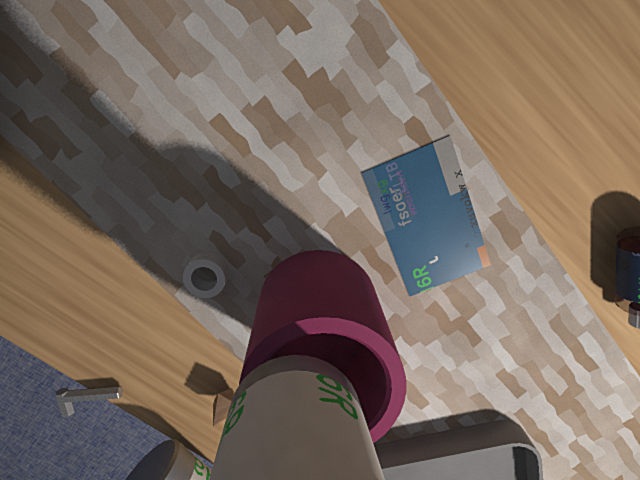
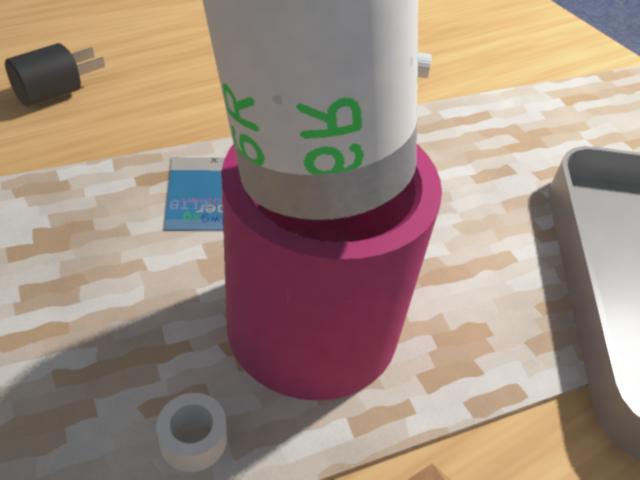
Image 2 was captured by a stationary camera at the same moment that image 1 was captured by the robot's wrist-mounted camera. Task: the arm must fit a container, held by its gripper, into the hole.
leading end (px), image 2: (328,168)
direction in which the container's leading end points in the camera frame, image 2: [0.10, 0.75, 0.66]

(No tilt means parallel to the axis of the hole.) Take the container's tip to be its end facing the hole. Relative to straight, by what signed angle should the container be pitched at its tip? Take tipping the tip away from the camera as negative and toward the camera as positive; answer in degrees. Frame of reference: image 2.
-4.8°

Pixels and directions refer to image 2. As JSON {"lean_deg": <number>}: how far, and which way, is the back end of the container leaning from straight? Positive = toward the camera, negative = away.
{"lean_deg": -4.8}
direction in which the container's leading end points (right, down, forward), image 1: [-0.07, -0.12, 0.99]
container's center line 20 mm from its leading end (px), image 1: (295,444)

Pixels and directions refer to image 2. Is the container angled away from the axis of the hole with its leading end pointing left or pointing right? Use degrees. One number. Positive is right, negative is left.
10.7

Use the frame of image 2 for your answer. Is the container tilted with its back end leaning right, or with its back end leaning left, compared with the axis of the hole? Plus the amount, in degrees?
10.7° left
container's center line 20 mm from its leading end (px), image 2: (322,112)

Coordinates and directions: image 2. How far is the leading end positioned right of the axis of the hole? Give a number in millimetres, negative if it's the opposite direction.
-1.7

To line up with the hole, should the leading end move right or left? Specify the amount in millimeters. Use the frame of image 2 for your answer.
1.7 mm right
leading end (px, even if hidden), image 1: (295,415)
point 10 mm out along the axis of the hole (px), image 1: (324,407)

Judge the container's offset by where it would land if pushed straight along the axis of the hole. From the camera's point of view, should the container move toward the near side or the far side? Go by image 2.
Toward the far side.

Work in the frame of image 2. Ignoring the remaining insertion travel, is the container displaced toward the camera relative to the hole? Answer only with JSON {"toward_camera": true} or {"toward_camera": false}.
{"toward_camera": true}
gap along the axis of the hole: 13.5 mm
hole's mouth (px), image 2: (332,175)
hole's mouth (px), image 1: (323,392)
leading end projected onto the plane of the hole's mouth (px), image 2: (324,199)
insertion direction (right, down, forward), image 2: [-0.08, 0.68, 0.73]
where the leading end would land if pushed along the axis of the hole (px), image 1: (295,394)

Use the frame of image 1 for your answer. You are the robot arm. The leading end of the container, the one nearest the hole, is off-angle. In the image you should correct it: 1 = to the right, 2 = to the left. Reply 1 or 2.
1

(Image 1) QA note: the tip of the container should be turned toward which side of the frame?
Right
